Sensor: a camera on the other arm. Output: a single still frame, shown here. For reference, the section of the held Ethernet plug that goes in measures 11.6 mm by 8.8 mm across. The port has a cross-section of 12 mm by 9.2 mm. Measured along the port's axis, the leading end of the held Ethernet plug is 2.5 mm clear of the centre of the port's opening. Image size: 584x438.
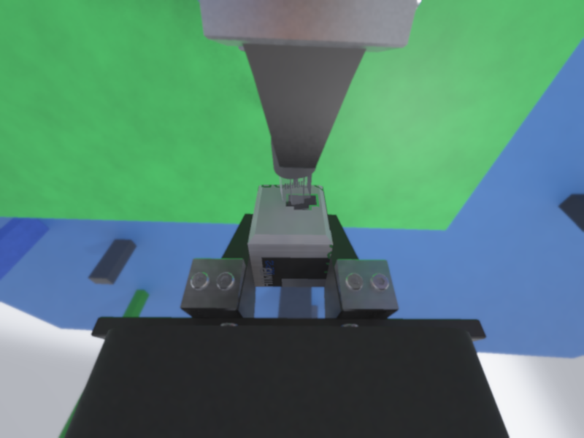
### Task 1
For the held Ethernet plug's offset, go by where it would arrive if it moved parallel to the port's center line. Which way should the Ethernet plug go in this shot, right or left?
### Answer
It should go right.
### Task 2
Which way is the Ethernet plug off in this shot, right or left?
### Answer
It's off to the left.
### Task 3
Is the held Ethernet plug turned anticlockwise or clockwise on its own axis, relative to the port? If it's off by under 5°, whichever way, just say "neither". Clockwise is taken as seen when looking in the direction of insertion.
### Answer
anticlockwise
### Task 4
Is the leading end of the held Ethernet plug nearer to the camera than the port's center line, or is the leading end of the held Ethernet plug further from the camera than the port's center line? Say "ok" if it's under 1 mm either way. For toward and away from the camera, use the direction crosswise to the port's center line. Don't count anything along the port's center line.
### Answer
ok
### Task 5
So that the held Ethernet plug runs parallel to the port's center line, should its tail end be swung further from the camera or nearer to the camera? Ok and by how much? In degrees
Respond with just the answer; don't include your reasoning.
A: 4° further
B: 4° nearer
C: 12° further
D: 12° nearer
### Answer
C
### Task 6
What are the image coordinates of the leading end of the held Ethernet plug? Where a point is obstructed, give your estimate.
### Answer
(295, 194)
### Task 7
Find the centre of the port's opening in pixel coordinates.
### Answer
(302, 200)
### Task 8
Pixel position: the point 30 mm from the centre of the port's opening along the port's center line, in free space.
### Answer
(305, 130)
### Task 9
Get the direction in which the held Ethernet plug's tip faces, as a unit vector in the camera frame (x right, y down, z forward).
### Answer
[0.02, 0.59, 0.81]
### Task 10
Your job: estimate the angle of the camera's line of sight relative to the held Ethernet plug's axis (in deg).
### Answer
42
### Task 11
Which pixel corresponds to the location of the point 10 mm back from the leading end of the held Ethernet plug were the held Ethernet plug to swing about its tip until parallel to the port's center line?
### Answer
(295, 173)
